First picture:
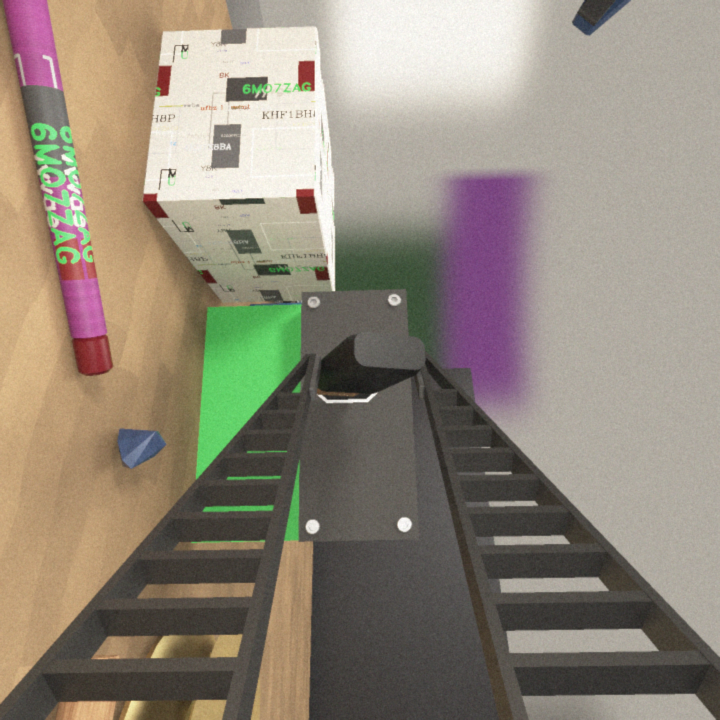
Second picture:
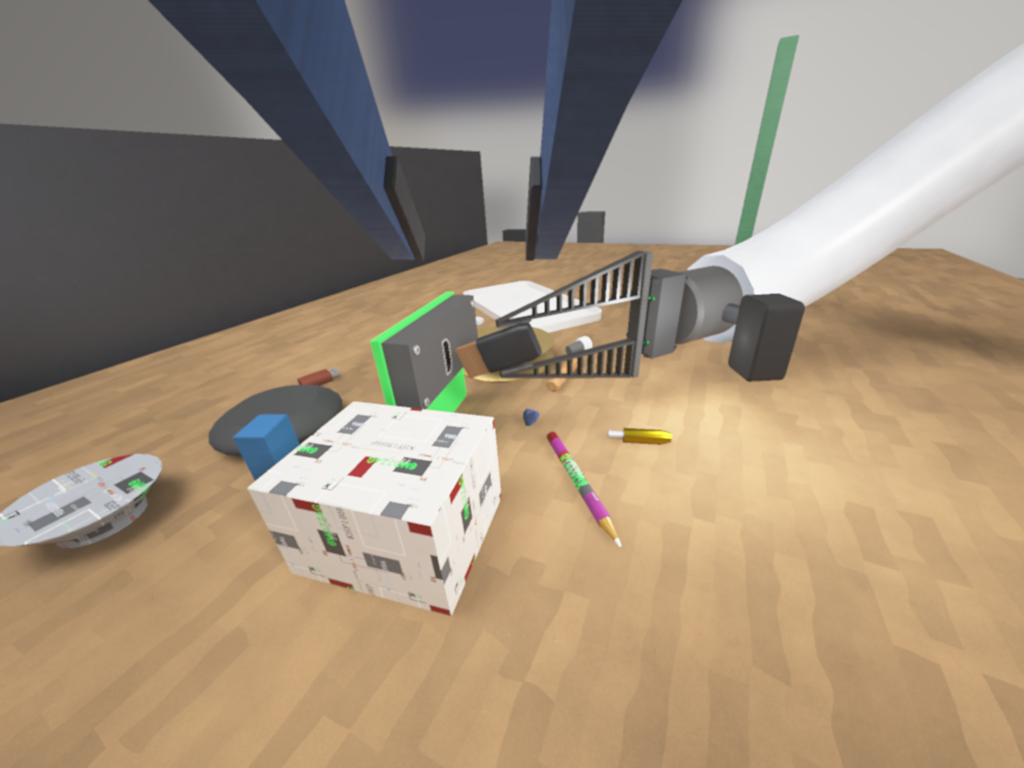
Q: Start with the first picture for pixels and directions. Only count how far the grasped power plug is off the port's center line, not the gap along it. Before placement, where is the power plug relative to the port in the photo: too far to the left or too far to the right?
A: It's too far to the left.

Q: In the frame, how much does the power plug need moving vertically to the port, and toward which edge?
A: 1 mm, toward the top edge

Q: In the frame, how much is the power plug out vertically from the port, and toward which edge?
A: 1 mm, toward the bottom edge

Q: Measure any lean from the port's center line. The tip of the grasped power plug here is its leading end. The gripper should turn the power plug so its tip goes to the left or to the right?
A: So the tip goes to the right.

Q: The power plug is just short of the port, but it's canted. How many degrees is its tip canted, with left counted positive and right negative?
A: +21°

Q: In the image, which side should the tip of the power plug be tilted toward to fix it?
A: Right
